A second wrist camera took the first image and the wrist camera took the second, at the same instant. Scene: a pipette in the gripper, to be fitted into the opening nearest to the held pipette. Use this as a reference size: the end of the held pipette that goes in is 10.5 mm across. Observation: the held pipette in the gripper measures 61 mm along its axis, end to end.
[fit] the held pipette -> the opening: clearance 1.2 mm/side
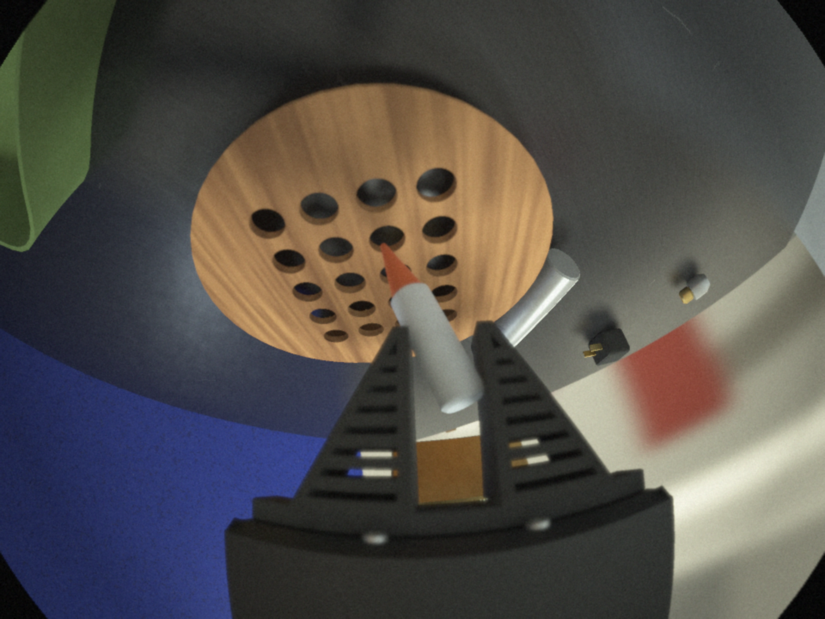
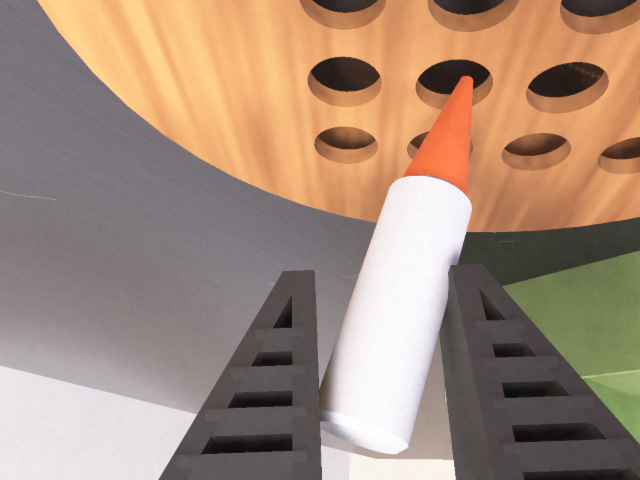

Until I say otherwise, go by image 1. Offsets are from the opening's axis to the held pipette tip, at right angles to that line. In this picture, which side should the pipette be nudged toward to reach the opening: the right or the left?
It should be nudged toward the right.
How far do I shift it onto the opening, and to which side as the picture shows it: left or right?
2 mm to the right
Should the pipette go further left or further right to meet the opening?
right
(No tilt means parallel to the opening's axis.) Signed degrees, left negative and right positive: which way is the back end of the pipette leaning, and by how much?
+15°
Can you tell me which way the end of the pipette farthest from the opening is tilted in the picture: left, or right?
Right
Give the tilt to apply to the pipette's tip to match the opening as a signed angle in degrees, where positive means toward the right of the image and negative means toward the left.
+15°
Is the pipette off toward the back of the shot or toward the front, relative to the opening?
Toward the back
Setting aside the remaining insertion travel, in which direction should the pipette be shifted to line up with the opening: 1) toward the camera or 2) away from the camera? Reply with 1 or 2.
1
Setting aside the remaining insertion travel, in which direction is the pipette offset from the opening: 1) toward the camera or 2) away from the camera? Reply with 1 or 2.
2
